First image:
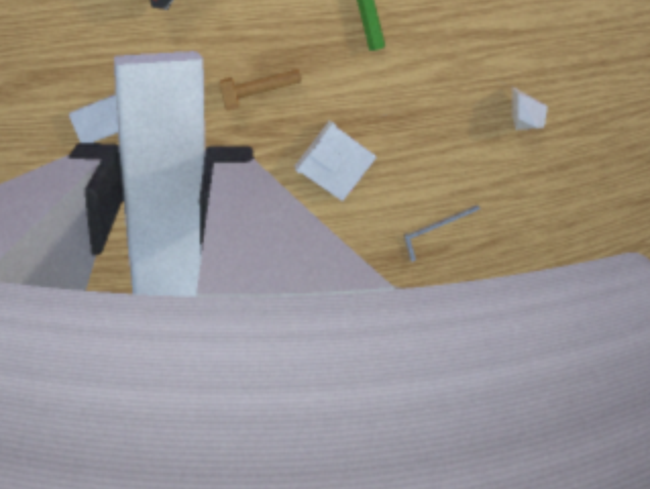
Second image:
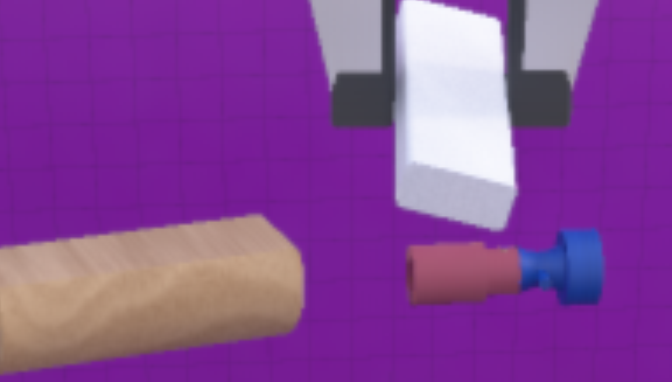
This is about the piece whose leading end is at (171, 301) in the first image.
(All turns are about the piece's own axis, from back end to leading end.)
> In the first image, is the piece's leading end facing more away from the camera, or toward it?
Away
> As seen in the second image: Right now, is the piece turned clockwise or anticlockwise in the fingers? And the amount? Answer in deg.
Clockwise, 15°
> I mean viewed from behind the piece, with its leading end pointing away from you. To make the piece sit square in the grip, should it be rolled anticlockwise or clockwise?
Clockwise
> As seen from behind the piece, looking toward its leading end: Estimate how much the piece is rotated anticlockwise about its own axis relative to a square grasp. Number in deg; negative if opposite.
15
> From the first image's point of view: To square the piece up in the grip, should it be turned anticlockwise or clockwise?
Clockwise
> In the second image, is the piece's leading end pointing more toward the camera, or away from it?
Toward
